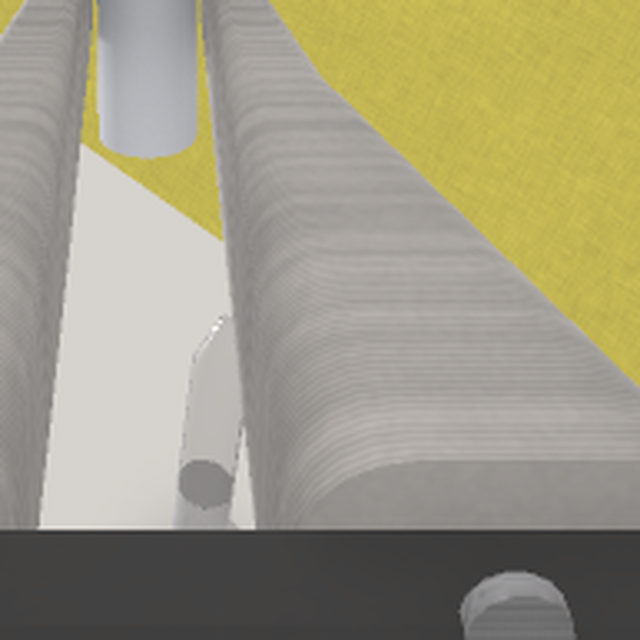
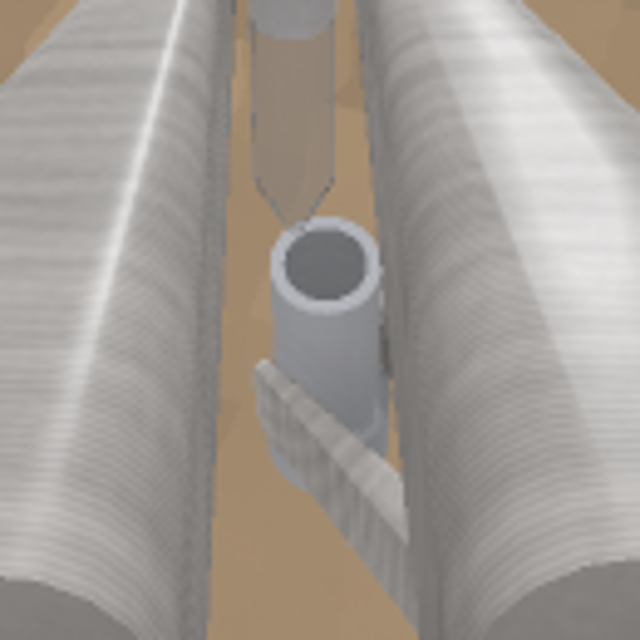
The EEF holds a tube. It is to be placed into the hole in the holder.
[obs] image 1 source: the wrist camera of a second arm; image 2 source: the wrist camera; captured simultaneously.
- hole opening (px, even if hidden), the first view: [147, 133]
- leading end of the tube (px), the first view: [227, 320]
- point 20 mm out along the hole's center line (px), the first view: [148, 261]
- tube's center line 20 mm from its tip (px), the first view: [212, 433]
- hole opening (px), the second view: [325, 263]
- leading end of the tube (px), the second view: [294, 225]
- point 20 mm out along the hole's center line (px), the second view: [324, 158]
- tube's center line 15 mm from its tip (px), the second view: [293, 120]
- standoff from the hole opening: 24.9 mm
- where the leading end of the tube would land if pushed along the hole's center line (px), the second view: [298, 357]
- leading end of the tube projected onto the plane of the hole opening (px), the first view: [230, 156]
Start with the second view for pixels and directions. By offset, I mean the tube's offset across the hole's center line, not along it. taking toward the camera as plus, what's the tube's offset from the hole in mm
+12.2 mm
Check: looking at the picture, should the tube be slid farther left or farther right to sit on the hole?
Farther right
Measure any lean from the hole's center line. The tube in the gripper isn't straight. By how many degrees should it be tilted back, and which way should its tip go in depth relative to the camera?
6°, tip away from the camera
